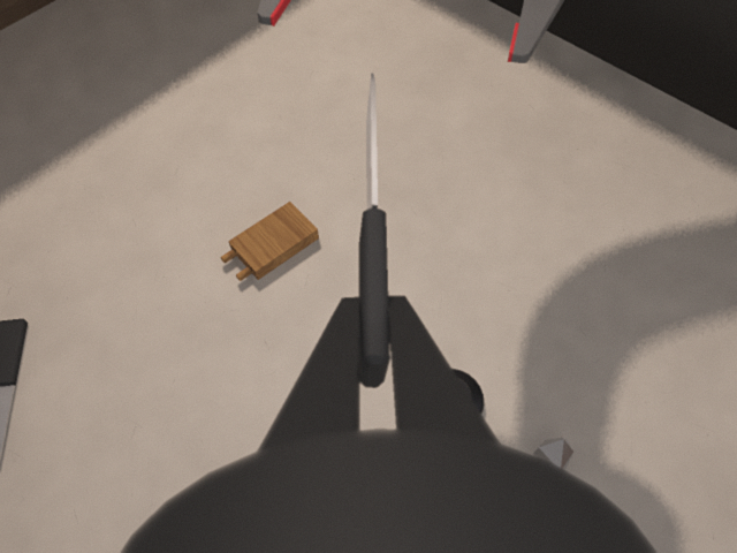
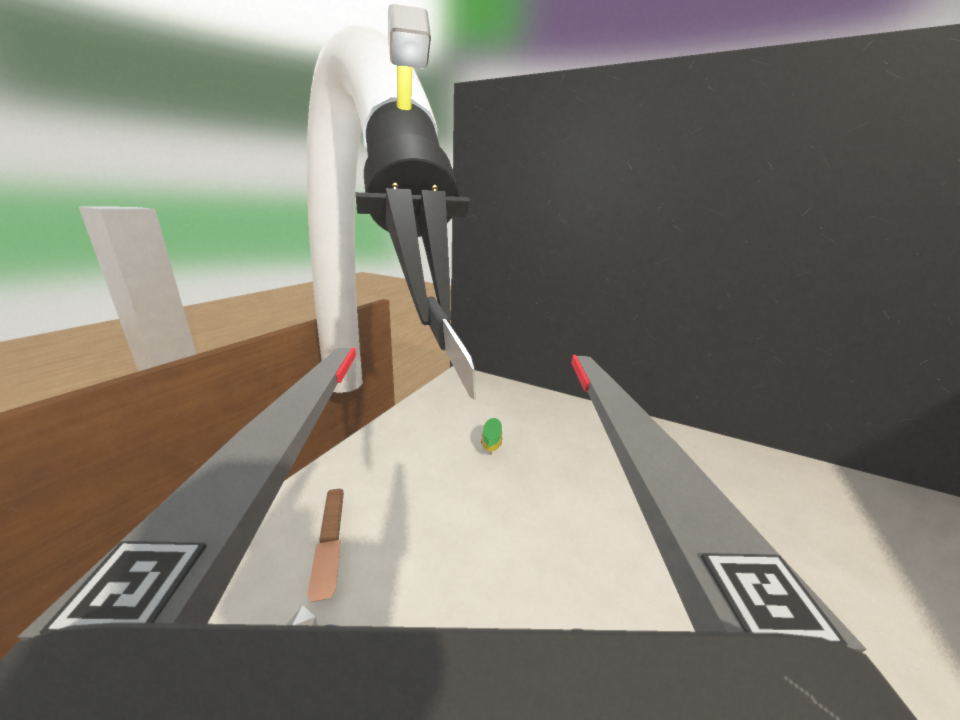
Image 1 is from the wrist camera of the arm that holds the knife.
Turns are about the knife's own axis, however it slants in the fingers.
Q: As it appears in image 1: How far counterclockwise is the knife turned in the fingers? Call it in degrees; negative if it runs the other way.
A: -6

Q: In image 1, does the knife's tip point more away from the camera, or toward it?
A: Away

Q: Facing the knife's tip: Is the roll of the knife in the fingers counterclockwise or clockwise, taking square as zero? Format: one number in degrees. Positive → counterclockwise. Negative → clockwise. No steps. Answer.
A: 6
